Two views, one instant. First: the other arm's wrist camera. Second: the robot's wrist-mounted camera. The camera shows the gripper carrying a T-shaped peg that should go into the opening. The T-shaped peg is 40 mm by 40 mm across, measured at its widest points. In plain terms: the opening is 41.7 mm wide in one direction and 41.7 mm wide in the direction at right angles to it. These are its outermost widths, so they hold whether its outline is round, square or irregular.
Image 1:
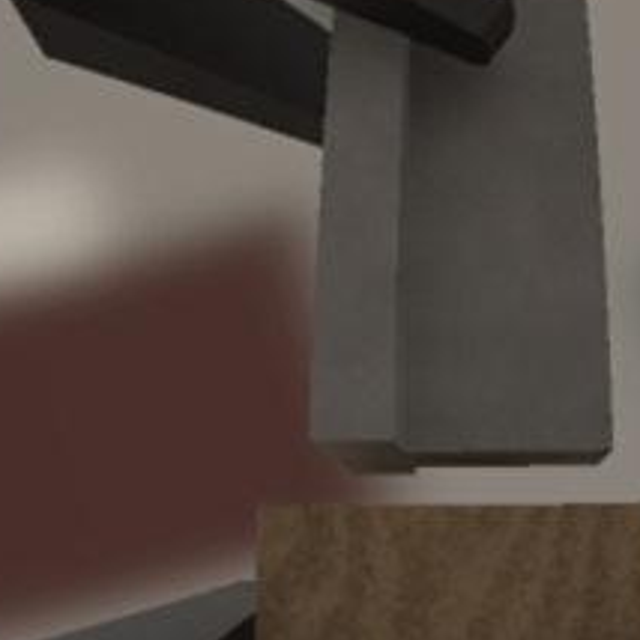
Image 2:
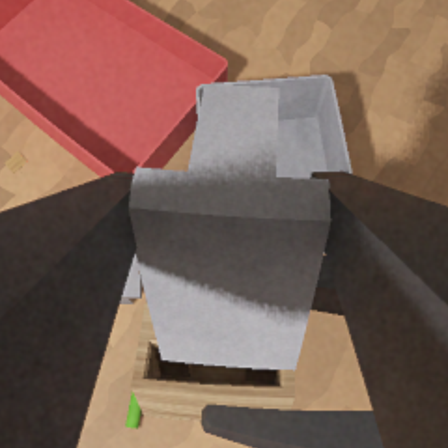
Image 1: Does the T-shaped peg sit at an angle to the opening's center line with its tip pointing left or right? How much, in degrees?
0°
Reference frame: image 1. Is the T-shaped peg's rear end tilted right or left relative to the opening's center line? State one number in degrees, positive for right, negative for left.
0
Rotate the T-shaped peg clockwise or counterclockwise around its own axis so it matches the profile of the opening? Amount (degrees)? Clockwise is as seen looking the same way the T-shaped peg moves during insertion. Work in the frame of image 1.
Counterclockwise, 2°
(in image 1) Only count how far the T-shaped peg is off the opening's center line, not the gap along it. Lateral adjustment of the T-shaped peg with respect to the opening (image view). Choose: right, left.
Left
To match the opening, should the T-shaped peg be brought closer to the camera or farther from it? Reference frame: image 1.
Farther
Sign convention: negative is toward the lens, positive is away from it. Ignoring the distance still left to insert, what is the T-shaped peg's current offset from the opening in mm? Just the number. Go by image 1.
-5
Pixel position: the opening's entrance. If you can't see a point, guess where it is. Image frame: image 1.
[457, 516]
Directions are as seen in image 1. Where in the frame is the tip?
[469, 459]
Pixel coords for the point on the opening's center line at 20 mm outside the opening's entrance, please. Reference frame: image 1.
[457, 388]
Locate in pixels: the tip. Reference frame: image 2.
[233, 310]
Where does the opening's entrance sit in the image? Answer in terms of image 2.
[217, 325]
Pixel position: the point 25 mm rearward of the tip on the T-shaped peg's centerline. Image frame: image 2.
[234, 271]
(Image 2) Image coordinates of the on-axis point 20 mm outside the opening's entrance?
[216, 297]
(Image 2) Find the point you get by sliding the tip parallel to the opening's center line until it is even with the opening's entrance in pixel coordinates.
[233, 321]
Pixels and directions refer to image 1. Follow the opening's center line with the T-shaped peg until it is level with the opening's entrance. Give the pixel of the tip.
[469, 514]
